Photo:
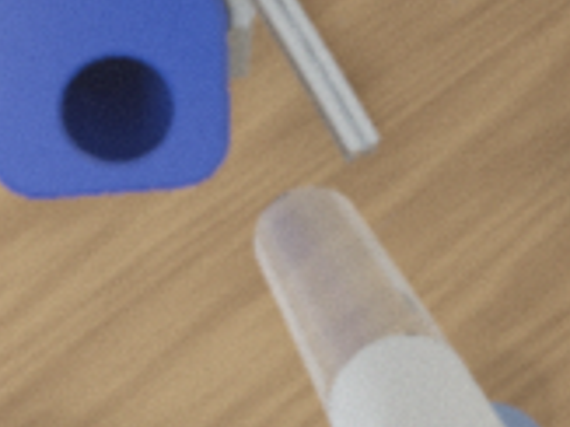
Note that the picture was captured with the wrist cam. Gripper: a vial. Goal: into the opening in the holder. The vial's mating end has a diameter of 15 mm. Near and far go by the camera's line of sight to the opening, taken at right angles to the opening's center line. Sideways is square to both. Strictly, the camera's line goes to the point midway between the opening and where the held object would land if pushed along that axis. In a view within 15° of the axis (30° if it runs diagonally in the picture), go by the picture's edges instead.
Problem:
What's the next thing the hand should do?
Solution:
Shift the vial 16.0 mm left and 24.1 mm toward the camera. Then guide it straight in.
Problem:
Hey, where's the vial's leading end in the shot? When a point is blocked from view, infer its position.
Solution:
(307, 235)
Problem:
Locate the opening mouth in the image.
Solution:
(118, 111)
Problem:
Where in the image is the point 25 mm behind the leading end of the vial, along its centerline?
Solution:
(352, 314)
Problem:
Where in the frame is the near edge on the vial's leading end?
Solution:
(288, 193)
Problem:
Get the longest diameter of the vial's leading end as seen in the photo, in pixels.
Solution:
98
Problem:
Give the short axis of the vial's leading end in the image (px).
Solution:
90
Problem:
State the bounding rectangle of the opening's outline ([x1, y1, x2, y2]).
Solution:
[61, 56, 174, 164]
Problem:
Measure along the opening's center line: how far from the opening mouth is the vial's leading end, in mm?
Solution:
9.8 mm
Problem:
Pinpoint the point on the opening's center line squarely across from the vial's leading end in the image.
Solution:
(124, 130)
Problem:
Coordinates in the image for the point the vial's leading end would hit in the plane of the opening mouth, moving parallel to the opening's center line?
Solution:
(292, 211)
